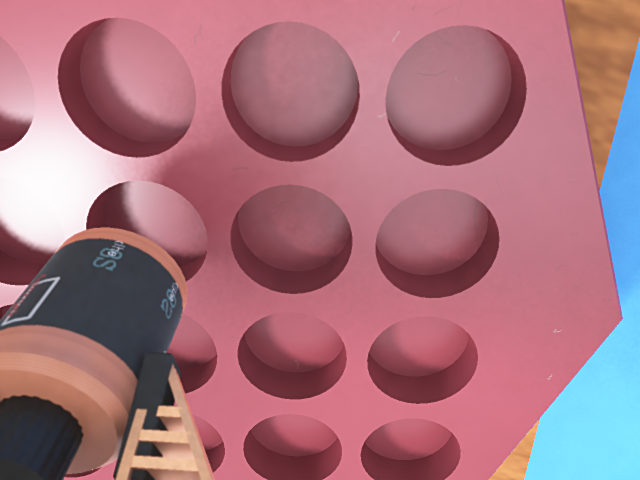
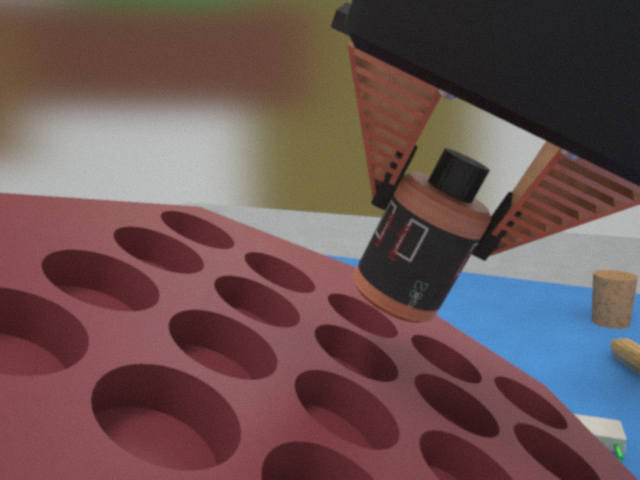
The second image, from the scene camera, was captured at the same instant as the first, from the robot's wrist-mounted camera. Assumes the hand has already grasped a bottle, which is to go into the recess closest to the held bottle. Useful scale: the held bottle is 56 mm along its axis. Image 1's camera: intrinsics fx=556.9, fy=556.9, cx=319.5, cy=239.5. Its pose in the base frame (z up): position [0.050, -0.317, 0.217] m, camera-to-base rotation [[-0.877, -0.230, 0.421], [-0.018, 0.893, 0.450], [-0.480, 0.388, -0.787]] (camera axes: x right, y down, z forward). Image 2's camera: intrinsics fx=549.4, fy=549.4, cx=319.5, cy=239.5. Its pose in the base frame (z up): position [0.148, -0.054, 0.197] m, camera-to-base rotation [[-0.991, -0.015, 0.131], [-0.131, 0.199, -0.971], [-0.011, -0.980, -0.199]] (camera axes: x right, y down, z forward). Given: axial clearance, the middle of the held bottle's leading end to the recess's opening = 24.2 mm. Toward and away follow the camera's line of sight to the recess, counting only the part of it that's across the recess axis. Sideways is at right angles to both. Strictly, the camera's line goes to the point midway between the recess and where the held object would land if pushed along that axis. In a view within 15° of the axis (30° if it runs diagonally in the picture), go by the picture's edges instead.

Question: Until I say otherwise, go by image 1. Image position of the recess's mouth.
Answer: (147, 237)
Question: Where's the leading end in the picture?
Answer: (123, 279)
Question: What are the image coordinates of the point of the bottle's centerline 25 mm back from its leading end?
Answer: (81, 351)
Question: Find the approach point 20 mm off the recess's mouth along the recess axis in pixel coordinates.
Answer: (123, 272)
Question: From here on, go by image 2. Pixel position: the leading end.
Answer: (391, 298)
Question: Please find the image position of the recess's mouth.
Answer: (356, 351)
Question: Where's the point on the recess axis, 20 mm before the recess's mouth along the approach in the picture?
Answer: (381, 306)
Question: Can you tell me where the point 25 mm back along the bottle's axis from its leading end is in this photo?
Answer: (423, 239)
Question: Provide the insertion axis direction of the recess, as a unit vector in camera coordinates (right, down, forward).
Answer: [-0.44, 0.87, 0.24]
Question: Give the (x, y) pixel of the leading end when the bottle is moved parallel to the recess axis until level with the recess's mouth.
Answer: (361, 353)
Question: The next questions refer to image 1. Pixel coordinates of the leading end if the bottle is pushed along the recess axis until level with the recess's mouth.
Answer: (153, 236)
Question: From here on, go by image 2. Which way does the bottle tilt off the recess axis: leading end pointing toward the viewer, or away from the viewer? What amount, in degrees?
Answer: 7 degrees away
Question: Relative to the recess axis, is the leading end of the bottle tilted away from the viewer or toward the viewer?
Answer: away
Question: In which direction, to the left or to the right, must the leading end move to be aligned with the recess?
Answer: left
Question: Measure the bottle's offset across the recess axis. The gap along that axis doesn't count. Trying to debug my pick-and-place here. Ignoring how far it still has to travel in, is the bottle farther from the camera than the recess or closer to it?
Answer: Farther
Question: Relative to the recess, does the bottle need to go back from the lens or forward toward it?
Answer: Forward toward the lens, 0.9 mm.
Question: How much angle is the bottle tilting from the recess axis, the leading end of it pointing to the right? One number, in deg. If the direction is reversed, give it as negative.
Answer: 1
